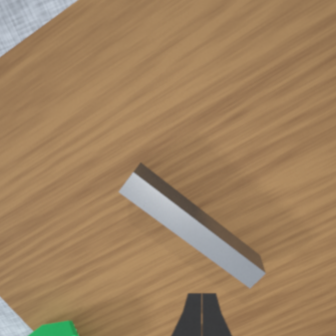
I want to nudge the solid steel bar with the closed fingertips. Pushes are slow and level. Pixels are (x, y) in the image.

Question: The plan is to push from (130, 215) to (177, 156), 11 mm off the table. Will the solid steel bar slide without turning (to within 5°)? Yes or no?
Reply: No

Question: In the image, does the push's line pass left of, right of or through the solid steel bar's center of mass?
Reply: Left of it

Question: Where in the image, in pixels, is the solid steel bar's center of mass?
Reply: (196, 226)
